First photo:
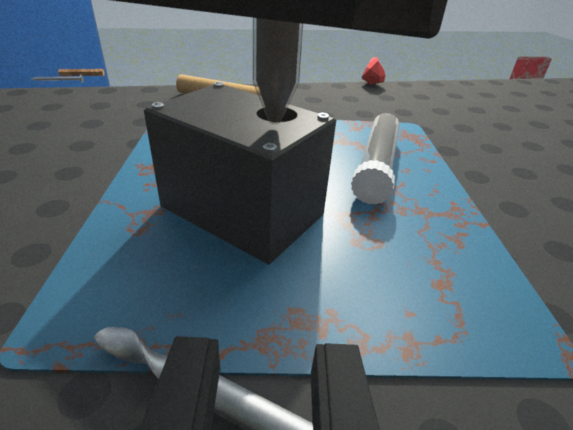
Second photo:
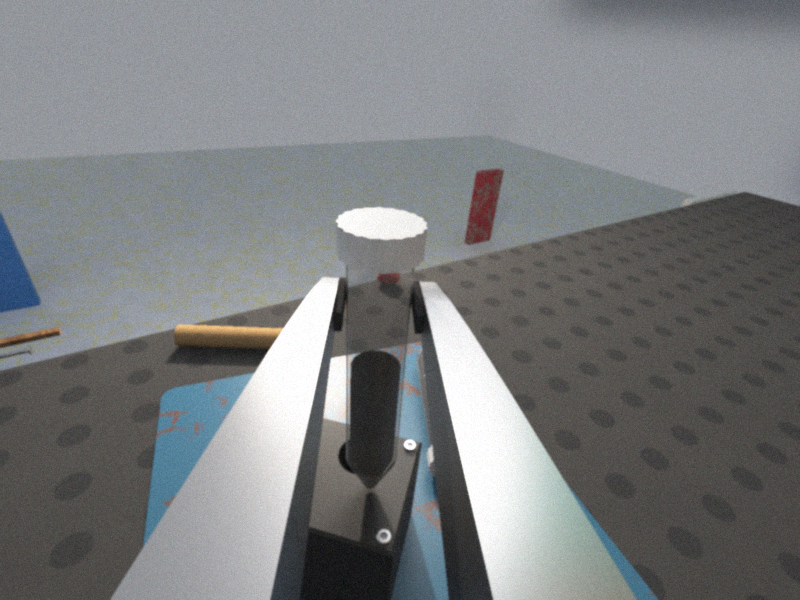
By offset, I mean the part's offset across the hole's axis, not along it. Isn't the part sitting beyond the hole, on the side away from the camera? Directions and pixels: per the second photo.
No

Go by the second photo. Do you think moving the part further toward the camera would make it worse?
Yes

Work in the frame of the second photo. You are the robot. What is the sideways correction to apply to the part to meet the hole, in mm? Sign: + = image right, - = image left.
-5.0 mm

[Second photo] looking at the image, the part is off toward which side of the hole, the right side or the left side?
the right side

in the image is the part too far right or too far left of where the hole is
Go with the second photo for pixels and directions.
too far right
